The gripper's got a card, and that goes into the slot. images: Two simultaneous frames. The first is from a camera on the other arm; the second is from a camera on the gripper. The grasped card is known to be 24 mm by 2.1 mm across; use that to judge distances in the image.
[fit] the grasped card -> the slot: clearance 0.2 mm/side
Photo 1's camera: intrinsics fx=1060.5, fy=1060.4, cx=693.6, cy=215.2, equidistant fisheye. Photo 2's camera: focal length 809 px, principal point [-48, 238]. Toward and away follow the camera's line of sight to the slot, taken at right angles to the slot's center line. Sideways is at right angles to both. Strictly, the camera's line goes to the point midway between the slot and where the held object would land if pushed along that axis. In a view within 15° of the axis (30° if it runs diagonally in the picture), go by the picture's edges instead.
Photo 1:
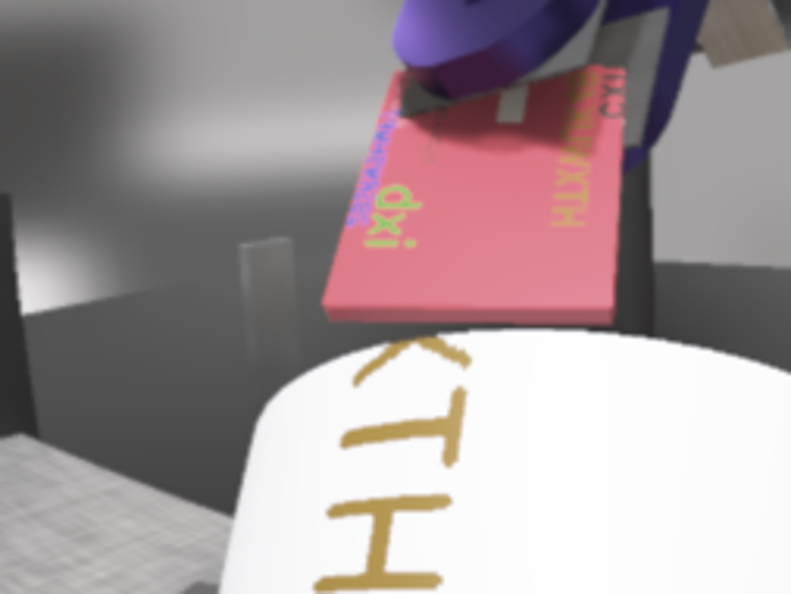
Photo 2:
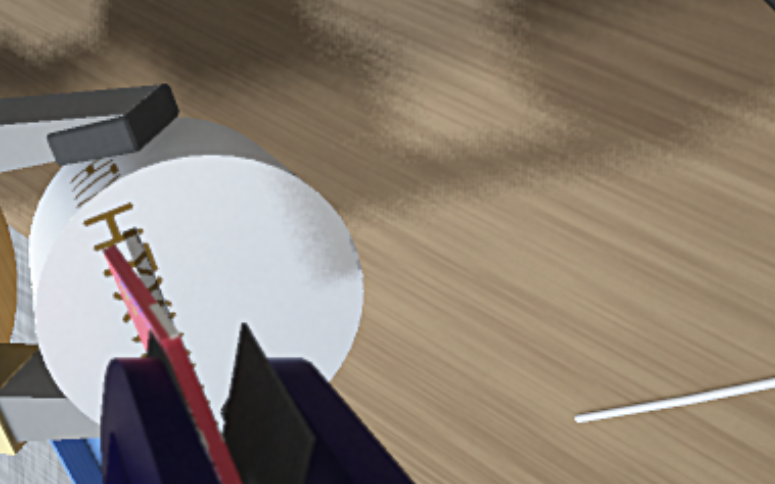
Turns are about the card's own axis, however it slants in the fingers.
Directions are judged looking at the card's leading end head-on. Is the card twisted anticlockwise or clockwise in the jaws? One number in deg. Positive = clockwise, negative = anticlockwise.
25
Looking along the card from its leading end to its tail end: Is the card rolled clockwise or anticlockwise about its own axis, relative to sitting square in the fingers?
clockwise
